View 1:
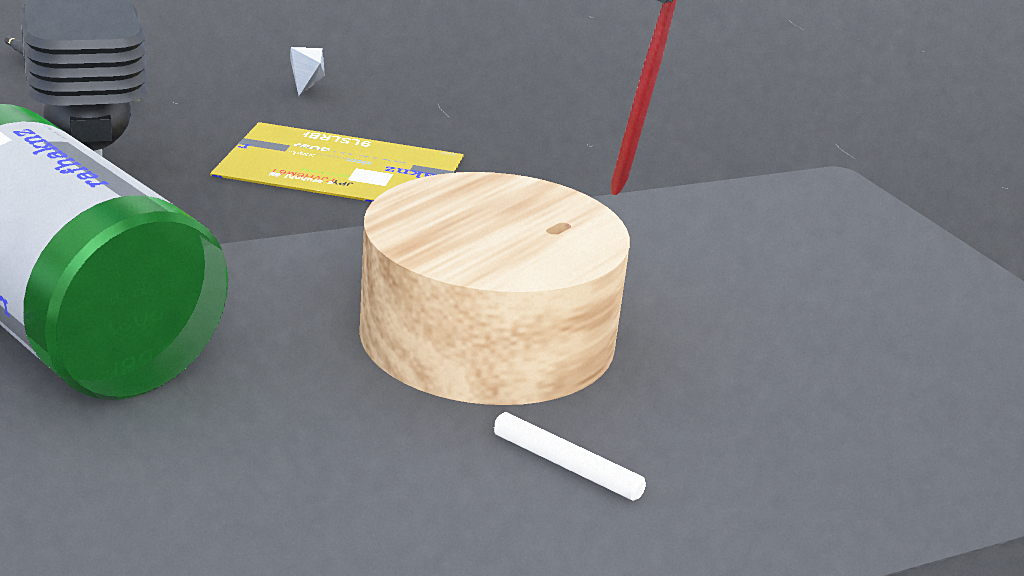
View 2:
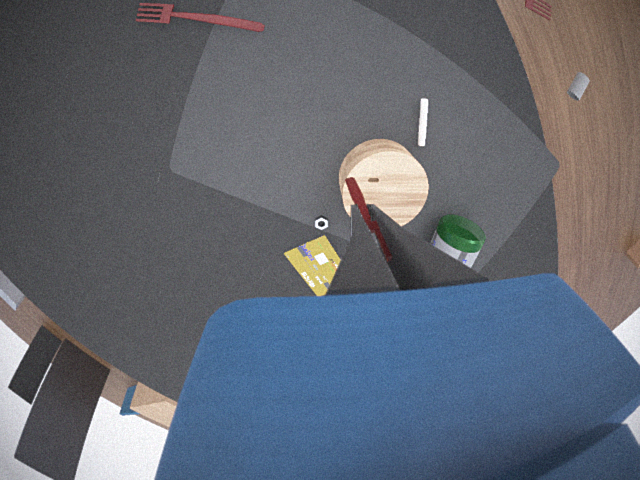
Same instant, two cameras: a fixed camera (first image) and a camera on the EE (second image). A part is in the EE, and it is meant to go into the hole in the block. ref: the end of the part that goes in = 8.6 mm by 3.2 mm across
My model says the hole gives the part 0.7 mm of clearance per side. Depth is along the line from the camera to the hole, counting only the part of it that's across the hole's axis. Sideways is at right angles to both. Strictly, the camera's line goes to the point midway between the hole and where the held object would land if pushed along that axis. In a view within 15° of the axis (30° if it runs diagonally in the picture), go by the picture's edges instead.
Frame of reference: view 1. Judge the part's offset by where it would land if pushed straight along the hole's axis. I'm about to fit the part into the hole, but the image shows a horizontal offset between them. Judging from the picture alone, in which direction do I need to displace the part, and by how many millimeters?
Left, 16.3 mm.
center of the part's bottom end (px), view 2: (349, 178)
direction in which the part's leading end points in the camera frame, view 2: [-0.02, -0.43, 0.90]
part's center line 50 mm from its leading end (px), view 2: (358, 198)
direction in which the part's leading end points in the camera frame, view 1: [-0.20, 0.82, 0.54]
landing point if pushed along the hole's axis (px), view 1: (613, 212)
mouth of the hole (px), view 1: (558, 228)
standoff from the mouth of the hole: 7.2 mm
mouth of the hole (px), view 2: (373, 180)

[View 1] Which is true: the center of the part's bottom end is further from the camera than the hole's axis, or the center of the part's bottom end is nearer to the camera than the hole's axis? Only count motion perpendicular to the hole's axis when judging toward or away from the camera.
further

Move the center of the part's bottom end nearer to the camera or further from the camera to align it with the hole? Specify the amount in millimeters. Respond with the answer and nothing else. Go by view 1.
nearer, 16.3 mm

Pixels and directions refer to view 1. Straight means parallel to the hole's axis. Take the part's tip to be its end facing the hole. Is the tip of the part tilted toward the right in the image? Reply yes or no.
no

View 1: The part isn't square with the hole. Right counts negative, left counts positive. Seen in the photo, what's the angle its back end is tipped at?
-7.0°
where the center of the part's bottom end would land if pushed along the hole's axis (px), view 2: (348, 175)

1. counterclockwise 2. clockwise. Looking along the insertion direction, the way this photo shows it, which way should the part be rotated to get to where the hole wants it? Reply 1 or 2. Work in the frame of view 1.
2

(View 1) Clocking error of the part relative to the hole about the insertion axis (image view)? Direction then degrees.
CCW 9.0 deg
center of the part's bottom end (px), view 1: (616, 191)
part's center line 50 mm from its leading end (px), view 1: (657, 46)

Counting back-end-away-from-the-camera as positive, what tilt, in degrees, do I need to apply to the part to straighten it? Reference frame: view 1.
3.9 degrees

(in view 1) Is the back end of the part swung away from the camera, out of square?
No
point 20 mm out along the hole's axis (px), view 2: (378, 190)
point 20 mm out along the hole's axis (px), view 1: (565, 168)
